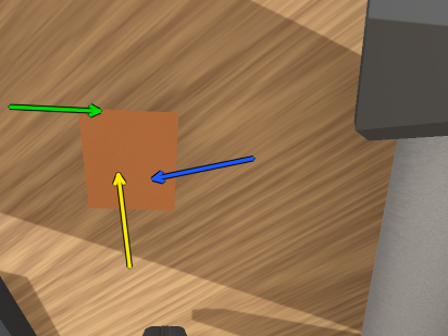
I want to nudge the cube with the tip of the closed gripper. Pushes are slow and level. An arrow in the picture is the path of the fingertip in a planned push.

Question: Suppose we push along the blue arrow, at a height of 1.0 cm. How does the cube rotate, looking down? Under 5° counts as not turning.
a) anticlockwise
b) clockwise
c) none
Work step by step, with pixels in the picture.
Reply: The push goes from (252, 158) to (153, 178).
In the picture, it goes mostly left.
The center of mass is at (135, 158).
The push's line passes below the center of mass.
Pushing left, below the center of mass, turns it clockwise.
Answer: b
